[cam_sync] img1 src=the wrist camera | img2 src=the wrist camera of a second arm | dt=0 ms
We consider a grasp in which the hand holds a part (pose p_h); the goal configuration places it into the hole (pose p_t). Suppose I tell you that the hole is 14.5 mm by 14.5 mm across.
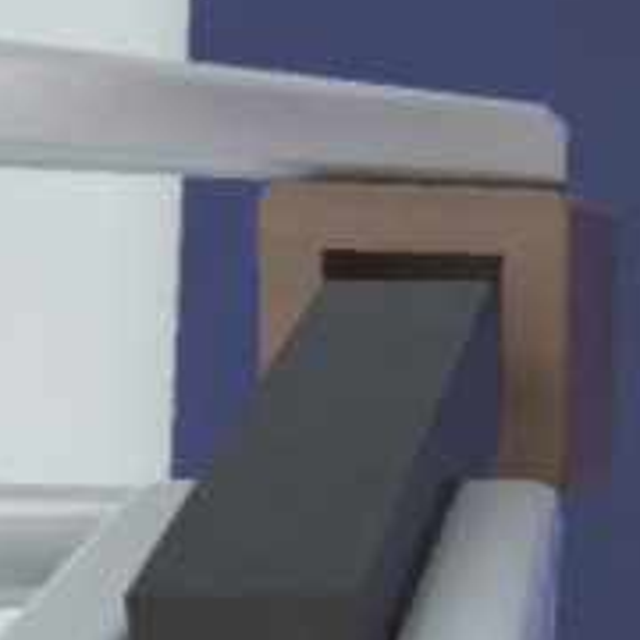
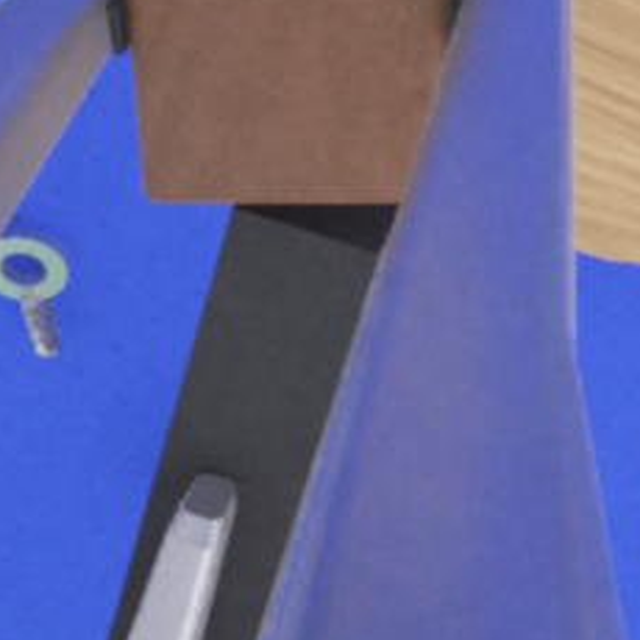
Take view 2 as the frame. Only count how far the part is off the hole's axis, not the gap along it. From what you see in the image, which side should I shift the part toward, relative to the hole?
The right
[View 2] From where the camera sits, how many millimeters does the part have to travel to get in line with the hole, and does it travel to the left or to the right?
0.8 mm, to the right
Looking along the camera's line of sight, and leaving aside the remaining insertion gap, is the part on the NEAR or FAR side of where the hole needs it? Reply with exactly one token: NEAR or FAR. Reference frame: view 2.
FAR
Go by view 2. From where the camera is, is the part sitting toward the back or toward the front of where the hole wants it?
back
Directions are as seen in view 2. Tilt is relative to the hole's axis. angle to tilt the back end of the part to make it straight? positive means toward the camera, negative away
+8°
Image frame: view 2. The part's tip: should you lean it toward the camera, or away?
away
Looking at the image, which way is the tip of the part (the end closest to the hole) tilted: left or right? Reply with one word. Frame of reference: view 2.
right
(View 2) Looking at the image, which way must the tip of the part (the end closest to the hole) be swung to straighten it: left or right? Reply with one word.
left
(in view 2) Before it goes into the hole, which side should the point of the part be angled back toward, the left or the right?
It should be angled back toward the left.
